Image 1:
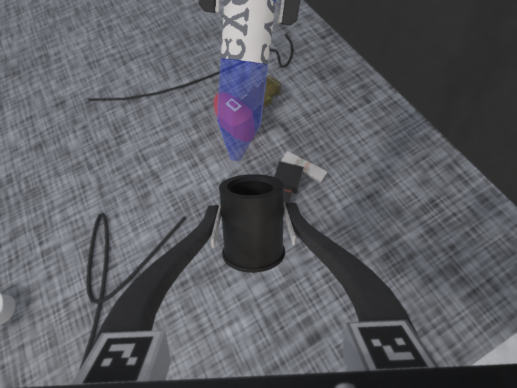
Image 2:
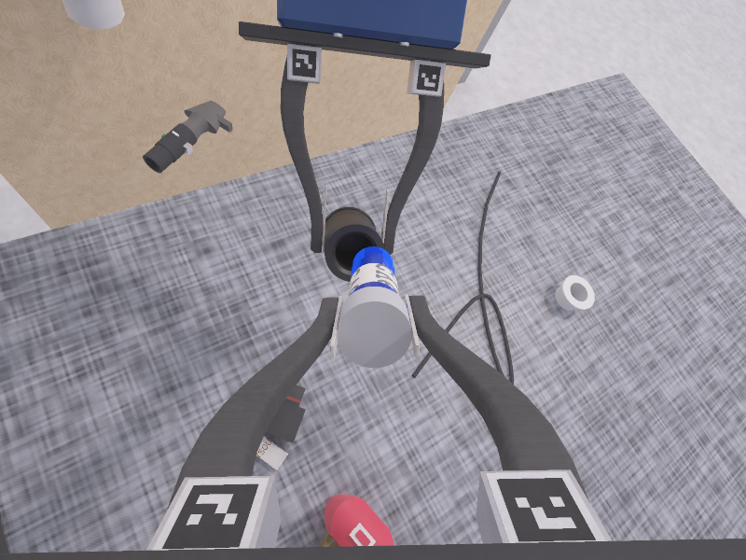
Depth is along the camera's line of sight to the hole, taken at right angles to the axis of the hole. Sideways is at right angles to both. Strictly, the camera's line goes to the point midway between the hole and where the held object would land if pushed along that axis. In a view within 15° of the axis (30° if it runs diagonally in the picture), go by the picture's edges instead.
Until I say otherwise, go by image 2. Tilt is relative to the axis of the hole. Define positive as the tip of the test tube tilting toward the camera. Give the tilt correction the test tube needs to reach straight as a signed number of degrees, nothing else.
4
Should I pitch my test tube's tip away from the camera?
No.
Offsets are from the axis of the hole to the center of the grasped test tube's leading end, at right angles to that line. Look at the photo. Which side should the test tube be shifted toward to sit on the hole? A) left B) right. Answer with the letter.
A
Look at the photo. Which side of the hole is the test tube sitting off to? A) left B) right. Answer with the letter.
B
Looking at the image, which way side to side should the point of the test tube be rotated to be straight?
Left
